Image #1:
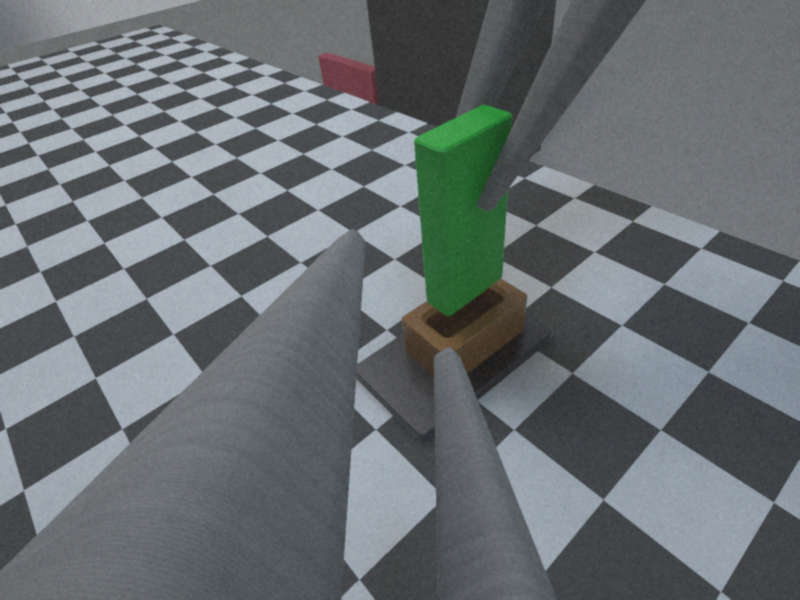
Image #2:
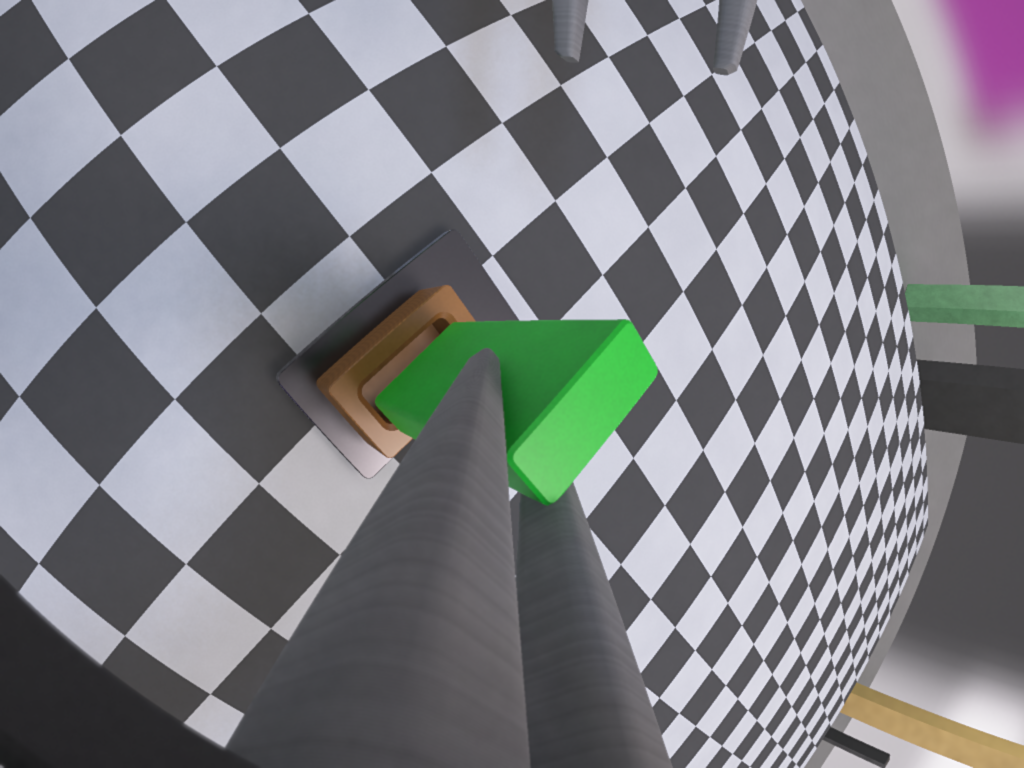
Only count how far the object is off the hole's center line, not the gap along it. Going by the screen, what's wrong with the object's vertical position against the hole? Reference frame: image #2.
It's low

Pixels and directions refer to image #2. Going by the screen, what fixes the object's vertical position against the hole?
Bring it higher

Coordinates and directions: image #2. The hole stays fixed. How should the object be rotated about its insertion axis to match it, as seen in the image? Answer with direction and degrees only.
clockwise 2.0 degrees
